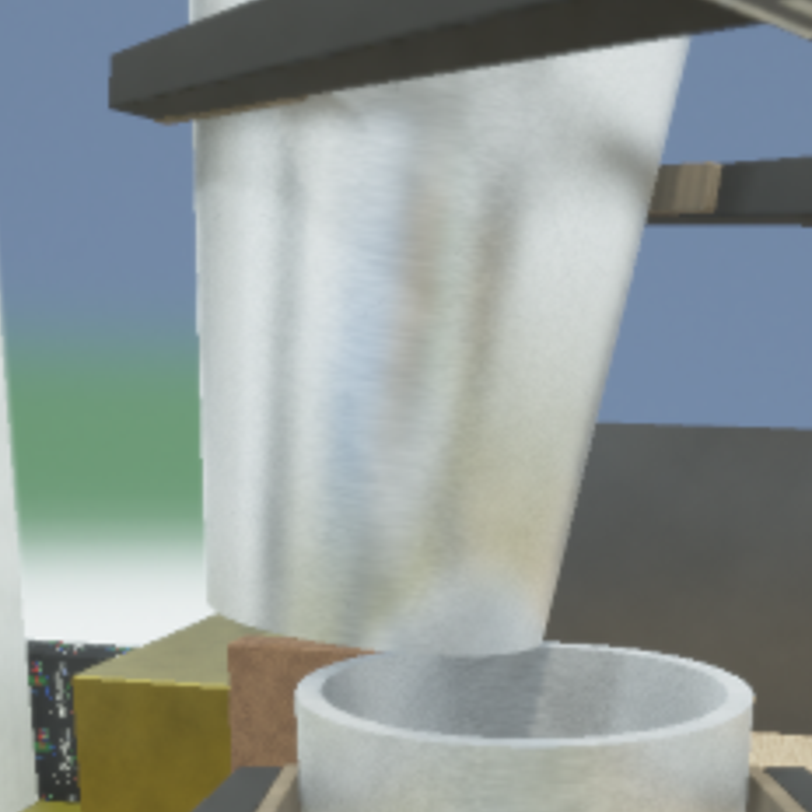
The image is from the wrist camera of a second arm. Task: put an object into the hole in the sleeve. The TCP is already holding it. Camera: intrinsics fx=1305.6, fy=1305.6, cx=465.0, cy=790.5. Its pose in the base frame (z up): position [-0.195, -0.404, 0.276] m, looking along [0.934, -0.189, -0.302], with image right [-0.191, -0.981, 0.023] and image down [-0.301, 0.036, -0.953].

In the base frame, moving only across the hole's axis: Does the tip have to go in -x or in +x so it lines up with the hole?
-x

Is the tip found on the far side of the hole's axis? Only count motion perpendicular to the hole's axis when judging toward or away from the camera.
Yes

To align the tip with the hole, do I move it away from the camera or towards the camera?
Towards

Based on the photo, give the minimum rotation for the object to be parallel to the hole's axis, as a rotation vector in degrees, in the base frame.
[-7, 1, 0]

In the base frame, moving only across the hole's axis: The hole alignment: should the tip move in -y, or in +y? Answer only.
-y

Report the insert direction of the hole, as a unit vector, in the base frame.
[0.00, -0.02, -1.00]

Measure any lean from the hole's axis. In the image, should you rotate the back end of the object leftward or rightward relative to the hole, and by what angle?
Leftward, 7°

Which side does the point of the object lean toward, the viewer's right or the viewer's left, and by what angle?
The viewer's left, 7°

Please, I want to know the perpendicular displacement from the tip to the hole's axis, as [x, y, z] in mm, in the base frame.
[-23.6, -17.2, 0.5]
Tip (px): (376, 616)
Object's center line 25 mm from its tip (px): (394, 447)
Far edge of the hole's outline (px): (513, 646)
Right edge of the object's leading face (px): (541, 637)
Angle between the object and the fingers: 90°
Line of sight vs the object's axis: 80°
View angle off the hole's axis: 77°
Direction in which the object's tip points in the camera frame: [-0.13, 0.95, 0.29]
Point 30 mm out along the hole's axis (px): (526, 462)
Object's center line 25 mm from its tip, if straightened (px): (373, 446)
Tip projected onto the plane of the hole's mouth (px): (377, 656)
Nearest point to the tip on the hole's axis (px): (523, 642)
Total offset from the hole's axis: 0.0293 m
